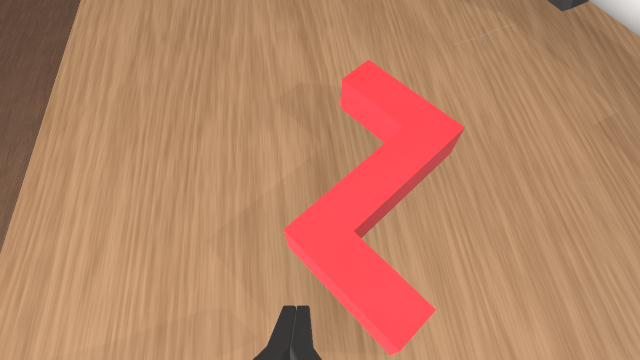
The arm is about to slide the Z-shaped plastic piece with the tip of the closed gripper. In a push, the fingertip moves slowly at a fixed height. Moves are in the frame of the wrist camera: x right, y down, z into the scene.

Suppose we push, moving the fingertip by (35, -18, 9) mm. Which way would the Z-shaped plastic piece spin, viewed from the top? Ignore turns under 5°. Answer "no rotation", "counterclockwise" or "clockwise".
counterclockwise
